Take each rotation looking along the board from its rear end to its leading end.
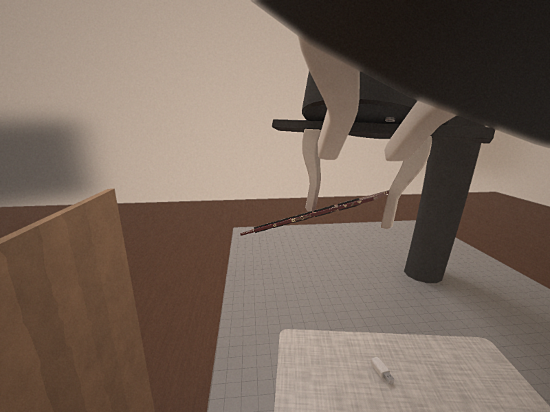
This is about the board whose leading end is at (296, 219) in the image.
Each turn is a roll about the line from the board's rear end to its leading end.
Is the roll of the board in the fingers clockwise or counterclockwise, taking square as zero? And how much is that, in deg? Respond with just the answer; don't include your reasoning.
Clockwise, 26°
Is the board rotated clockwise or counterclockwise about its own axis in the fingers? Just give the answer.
Clockwise
